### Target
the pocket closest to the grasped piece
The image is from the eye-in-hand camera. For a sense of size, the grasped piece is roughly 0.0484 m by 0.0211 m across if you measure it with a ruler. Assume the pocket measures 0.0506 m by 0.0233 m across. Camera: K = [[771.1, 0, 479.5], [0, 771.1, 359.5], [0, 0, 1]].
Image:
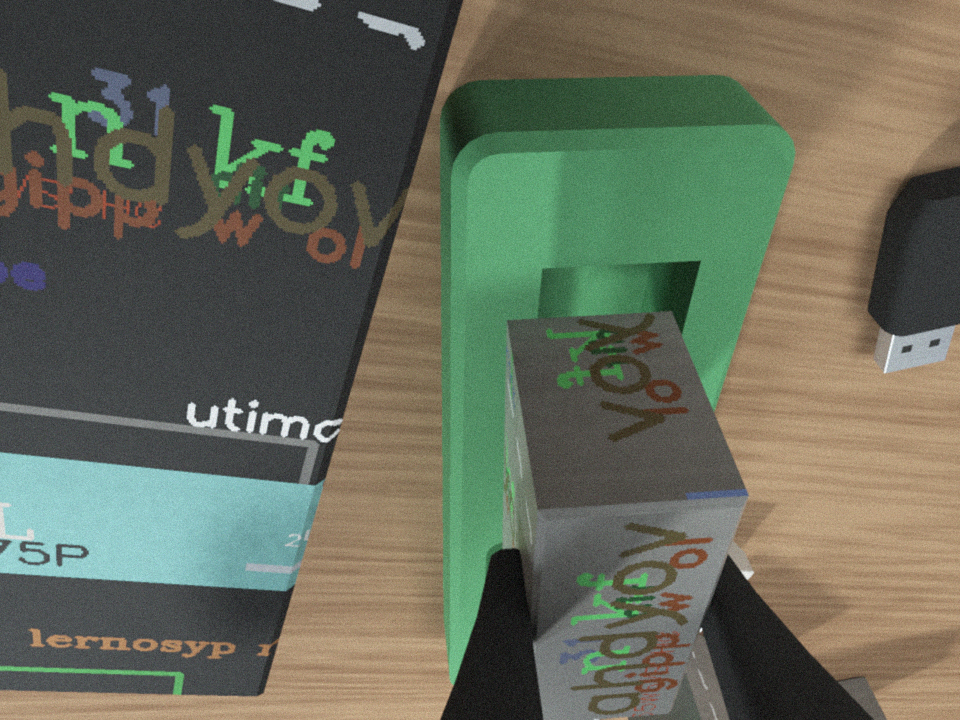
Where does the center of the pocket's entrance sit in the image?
[599, 393]
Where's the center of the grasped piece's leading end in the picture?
[574, 439]
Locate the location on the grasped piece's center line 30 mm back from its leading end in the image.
[616, 626]
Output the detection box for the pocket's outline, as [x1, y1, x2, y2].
[520, 260, 701, 497]
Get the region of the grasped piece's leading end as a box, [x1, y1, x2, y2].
[506, 312, 663, 537]
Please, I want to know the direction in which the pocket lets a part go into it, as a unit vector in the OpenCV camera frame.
[-0.12, -0.66, 0.75]
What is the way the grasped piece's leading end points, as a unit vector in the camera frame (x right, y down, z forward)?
[-0.08, -0.67, 0.74]
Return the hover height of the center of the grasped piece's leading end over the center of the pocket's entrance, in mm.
13 mm
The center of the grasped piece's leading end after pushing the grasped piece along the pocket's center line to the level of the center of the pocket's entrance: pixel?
[557, 382]
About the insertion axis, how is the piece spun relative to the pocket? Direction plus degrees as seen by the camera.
CCW 2°
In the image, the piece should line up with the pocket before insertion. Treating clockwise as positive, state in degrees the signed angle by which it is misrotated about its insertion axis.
-2°
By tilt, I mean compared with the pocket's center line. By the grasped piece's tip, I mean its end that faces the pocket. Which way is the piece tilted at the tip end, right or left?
Right
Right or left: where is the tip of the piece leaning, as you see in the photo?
right
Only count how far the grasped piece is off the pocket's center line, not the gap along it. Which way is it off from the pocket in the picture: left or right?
Left
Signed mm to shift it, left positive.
-6 mm
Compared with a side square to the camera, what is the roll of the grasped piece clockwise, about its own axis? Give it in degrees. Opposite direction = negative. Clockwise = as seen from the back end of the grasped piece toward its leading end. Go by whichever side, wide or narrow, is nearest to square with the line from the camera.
13
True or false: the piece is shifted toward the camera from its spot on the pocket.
True
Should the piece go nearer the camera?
No
